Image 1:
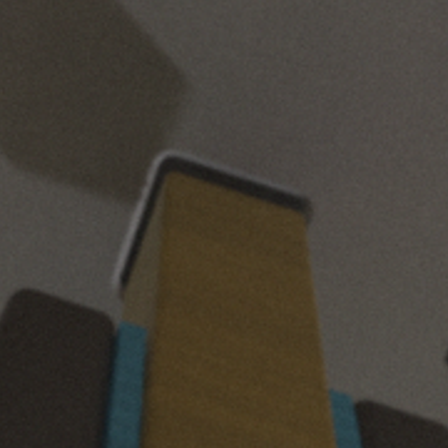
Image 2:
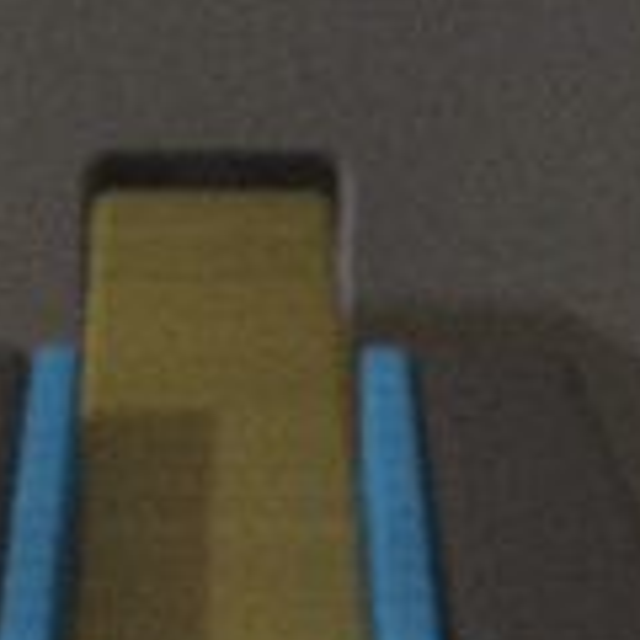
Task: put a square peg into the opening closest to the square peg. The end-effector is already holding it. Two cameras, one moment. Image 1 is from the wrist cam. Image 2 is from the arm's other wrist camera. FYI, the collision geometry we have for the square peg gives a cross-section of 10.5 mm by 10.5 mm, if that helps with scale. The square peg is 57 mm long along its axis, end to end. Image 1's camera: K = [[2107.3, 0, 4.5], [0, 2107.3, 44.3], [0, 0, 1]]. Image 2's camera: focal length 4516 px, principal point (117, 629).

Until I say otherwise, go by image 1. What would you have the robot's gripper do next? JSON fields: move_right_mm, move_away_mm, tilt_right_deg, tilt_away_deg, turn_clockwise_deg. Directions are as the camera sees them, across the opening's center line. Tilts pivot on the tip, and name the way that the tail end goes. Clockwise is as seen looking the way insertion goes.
{"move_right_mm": -0.2, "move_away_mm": 0.1, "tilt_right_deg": 0, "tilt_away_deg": 0, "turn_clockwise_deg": 0}
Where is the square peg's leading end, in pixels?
(214, 258)
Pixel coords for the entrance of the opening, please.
(211, 247)
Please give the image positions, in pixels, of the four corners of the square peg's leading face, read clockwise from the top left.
(167, 169), (307, 215), (259, 346), (122, 301)
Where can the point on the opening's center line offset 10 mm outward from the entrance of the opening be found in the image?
(211, 291)
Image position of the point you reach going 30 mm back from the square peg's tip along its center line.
(213, 416)
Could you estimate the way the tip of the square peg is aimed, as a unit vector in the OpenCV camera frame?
[0.10, -0.21, 0.97]
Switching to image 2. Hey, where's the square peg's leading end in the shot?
(212, 306)
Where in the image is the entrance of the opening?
(215, 281)
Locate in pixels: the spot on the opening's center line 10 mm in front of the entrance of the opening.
(215, 350)
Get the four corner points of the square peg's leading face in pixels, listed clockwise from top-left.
(95, 192), (332, 193), (328, 418), (95, 417)
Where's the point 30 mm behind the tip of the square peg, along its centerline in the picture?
(216, 540)
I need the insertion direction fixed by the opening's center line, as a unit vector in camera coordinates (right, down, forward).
[0.02, -0.37, 0.93]
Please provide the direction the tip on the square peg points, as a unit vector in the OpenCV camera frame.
[0.01, -0.37, 0.93]
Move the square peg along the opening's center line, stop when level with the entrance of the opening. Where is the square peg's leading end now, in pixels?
(212, 285)
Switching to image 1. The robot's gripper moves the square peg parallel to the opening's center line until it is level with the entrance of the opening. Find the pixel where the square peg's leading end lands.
(213, 245)
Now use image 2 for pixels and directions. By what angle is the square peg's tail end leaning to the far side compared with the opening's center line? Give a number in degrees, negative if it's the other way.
-0.1
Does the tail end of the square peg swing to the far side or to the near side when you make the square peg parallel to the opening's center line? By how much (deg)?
Far side, 0.1°
